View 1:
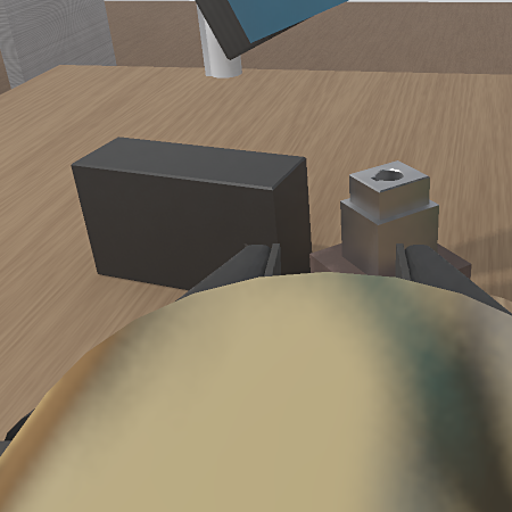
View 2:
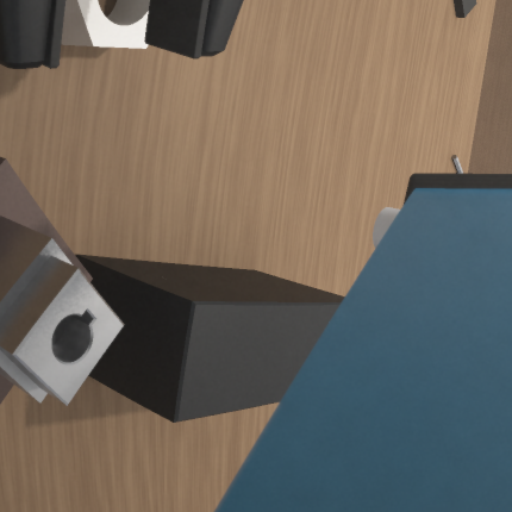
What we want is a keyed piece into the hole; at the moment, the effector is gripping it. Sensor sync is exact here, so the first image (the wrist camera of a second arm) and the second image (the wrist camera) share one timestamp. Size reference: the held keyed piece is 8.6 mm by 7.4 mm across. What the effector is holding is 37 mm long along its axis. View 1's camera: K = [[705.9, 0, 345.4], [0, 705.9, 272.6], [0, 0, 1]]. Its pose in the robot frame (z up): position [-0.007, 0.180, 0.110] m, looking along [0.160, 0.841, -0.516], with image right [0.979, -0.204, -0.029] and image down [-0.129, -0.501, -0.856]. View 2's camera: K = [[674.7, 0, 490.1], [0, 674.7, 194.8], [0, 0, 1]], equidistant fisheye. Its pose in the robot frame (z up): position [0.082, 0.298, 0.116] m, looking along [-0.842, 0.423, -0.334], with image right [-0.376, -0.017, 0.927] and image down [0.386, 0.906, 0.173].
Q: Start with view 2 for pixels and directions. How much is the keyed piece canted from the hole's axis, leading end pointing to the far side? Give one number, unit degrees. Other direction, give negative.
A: 0

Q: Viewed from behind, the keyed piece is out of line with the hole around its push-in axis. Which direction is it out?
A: Clockwise

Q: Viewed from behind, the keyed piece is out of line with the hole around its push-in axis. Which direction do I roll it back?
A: Counterclockwise

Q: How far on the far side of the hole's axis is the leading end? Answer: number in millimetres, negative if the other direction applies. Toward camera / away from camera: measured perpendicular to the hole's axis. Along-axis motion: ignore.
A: +26.6

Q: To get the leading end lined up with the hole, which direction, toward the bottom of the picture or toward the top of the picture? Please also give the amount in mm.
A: Down, 32.7 mm
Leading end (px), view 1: (226,73)
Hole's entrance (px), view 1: (389,174)
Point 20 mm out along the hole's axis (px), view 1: (389,104)
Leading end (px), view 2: (384,229)
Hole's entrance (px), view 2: (72,339)
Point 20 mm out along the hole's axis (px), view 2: (155,383)
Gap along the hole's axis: 33.5 mm
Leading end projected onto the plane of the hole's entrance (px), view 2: (232,194)
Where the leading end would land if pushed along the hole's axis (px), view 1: (241,202)

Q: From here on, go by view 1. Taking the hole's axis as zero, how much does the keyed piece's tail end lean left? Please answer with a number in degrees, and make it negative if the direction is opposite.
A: 0

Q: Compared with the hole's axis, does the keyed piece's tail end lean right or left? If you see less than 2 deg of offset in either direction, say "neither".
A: neither

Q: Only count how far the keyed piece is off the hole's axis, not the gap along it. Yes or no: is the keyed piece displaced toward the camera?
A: Yes

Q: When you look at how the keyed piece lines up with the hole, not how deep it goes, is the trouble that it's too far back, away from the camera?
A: No
